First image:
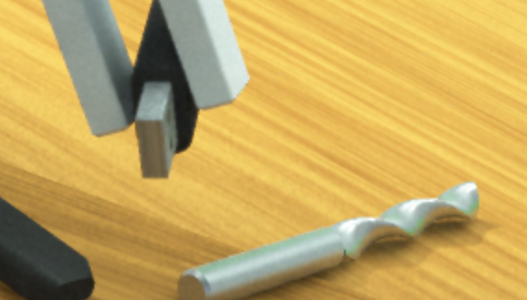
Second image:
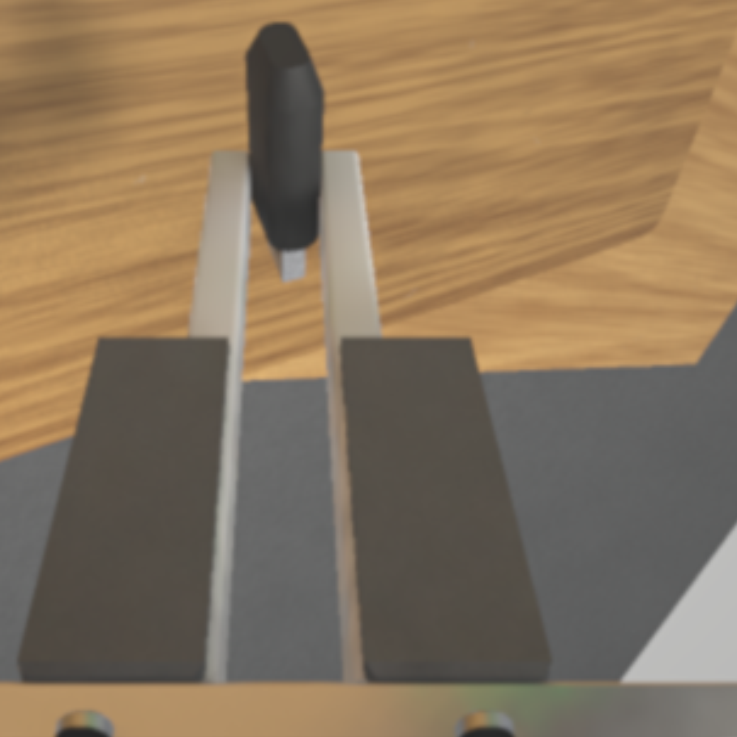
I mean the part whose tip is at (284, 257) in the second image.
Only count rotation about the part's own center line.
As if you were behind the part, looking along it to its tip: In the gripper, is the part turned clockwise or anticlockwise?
Anticlockwise
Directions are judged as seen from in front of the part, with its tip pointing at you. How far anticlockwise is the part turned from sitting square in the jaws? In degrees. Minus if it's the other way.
-18
